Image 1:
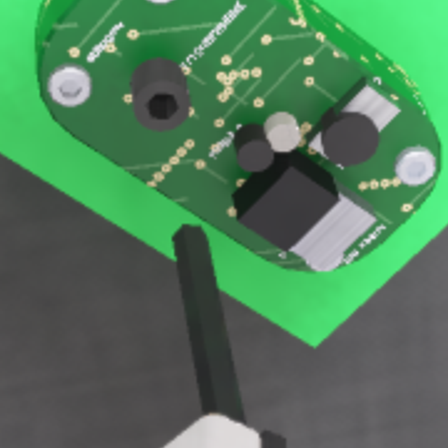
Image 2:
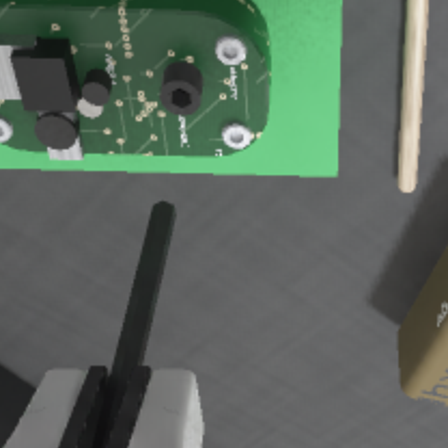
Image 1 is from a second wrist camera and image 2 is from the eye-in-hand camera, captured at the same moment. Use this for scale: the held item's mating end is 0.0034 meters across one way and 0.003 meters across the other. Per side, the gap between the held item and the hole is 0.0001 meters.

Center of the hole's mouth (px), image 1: (162, 106)
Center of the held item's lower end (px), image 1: (189, 235)
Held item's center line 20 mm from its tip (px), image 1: (218, 385)
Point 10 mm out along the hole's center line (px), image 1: (170, 156)
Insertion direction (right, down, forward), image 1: [-0.11, -0.58, 0.80]
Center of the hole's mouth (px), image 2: (180, 98)
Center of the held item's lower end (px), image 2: (164, 209)
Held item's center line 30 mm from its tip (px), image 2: (126, 371)
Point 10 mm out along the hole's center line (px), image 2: (174, 139)
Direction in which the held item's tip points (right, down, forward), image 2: [0.00, -0.77, 0.64]
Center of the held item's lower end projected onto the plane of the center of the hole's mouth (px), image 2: (180, 102)
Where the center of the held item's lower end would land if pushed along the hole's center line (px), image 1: (166, 102)
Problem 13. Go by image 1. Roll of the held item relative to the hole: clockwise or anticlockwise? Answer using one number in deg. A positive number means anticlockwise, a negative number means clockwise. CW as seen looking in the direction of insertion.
4
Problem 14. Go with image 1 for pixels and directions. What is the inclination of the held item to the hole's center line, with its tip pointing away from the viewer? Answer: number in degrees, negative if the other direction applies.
-3
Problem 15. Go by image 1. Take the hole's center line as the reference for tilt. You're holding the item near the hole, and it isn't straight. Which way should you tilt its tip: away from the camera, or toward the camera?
away
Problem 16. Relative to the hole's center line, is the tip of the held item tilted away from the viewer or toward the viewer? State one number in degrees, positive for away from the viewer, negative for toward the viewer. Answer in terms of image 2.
1
